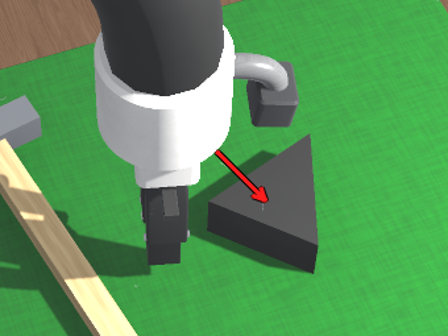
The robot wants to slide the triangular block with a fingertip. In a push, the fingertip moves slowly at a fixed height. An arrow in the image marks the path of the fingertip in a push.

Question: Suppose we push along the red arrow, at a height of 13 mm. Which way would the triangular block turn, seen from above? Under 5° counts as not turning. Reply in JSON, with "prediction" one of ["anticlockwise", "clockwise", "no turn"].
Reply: {"prediction": "no turn"}
